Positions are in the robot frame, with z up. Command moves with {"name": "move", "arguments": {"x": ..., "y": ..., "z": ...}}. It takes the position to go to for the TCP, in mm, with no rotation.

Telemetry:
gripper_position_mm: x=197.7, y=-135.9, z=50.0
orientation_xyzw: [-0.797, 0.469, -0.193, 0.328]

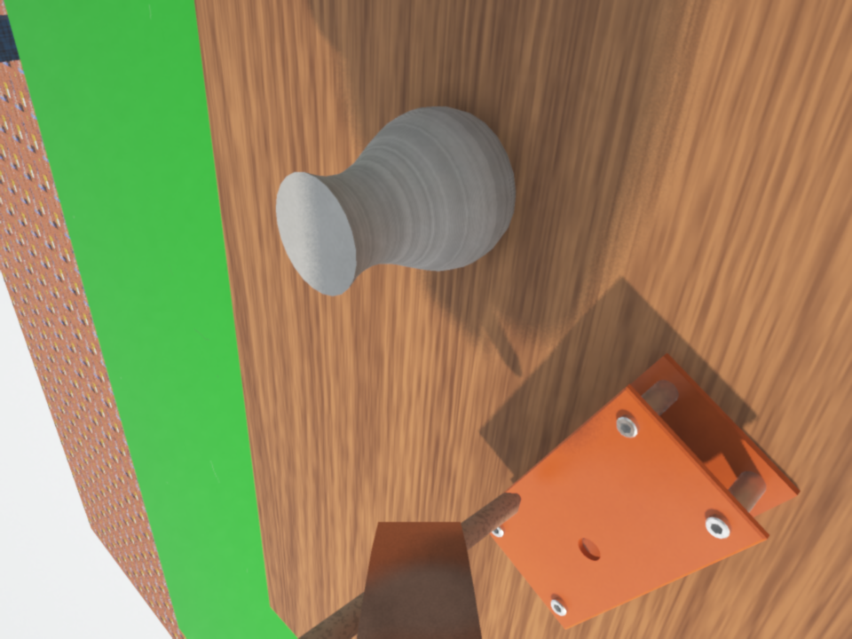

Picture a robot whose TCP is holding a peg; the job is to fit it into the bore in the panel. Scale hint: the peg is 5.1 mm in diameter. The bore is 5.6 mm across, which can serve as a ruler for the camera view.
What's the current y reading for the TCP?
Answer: -135.9
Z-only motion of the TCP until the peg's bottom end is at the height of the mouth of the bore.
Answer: {"name": "move", "arguments": {"x": 197.7, "y": -135.9, "z": 45.6}}
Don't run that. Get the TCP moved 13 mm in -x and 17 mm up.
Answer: {"name": "move", "arguments": {"x": 184.7, "y": -135.9, "z": 67.0}}
